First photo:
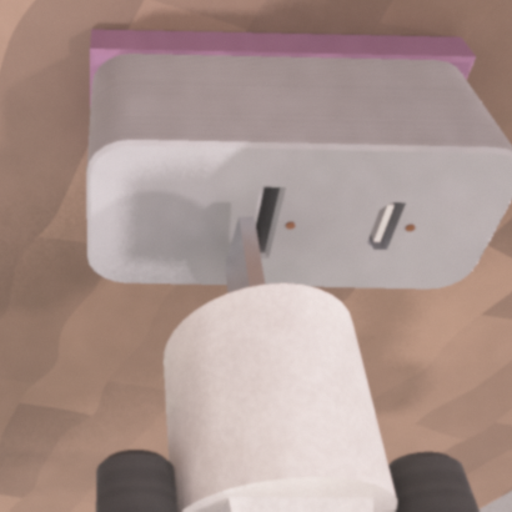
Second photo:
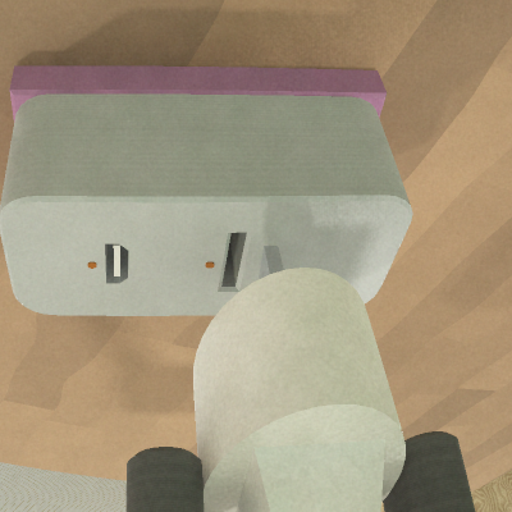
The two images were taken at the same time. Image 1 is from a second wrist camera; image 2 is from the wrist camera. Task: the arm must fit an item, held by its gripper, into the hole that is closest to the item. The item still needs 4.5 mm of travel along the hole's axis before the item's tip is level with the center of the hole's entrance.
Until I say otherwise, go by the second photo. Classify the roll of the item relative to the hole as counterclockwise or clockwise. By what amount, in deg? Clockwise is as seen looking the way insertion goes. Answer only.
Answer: 0°
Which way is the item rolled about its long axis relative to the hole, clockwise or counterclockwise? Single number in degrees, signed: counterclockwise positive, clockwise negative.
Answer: 0
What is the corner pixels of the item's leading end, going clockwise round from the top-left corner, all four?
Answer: (263, 246), (277, 245), (265, 307), (253, 308)
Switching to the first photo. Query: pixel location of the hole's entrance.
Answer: (265, 224)
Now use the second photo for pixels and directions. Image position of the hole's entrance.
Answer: (234, 263)
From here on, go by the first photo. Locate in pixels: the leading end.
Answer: (238, 241)
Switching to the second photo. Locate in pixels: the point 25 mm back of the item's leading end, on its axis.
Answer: (281, 370)
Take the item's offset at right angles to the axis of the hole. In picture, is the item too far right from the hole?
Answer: Yes
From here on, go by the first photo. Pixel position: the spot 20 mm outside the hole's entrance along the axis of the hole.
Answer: (282, 301)
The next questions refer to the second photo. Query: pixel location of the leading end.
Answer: (264, 278)
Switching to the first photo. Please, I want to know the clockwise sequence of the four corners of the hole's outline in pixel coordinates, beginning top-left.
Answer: (264, 189), (281, 190), (265, 255), (250, 255)
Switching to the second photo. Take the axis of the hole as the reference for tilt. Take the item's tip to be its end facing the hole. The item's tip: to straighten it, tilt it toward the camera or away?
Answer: Toward, by 10°.
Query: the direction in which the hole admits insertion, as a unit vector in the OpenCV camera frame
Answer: [-0.01, -0.69, 0.72]
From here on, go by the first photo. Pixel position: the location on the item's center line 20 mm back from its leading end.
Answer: (251, 333)
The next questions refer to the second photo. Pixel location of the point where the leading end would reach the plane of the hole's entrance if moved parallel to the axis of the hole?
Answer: (262, 261)
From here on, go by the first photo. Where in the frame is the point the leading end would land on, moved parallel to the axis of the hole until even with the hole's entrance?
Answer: (235, 226)
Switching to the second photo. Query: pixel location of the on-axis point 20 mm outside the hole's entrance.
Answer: (243, 343)
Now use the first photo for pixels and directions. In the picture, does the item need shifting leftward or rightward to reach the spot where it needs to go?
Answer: It needs shifting rightward.
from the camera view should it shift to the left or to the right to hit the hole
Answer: to the right
